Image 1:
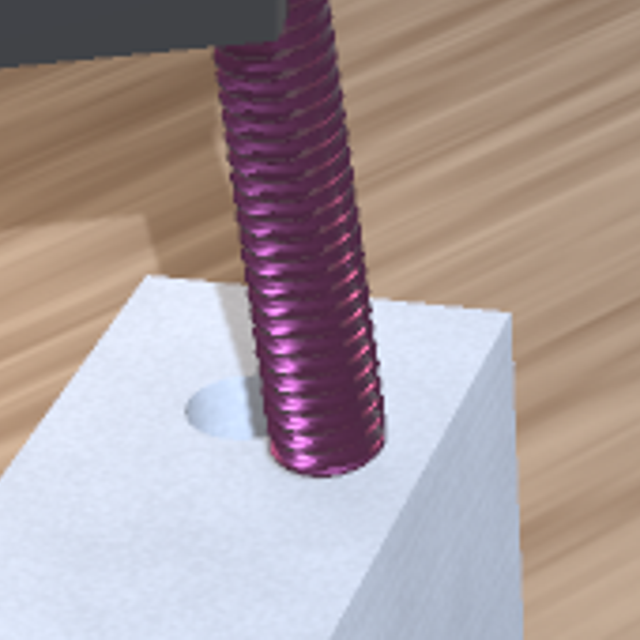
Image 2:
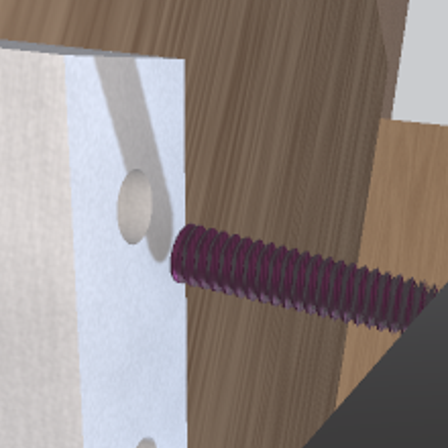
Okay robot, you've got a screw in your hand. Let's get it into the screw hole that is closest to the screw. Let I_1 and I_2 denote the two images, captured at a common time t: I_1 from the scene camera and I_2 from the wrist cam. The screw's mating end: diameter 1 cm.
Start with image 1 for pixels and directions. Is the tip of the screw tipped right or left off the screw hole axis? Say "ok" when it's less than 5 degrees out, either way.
ok
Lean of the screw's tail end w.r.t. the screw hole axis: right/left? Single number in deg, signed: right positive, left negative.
-4
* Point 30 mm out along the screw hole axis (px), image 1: [228, 88]
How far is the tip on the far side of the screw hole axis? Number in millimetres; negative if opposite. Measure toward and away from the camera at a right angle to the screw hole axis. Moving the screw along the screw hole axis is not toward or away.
-11.5
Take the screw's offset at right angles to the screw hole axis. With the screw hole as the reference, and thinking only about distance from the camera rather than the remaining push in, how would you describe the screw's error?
Closer to the camera than the target
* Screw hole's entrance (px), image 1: [248, 407]
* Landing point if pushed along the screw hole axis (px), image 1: [330, 471]
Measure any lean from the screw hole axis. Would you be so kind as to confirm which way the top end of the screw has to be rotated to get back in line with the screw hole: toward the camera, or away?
Away
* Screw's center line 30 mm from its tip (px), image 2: [368, 297]
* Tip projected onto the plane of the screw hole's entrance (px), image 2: [166, 250]
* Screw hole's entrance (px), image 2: [135, 207]
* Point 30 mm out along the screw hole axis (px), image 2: [345, 229]
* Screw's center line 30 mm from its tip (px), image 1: [287, 139]
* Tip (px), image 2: [182, 252]
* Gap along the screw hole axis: 2.6 mm
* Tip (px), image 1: [329, 443]
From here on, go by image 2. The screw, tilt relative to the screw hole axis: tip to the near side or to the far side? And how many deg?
0 degrees
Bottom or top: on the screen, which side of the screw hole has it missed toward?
bottom
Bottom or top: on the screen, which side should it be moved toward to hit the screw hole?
top
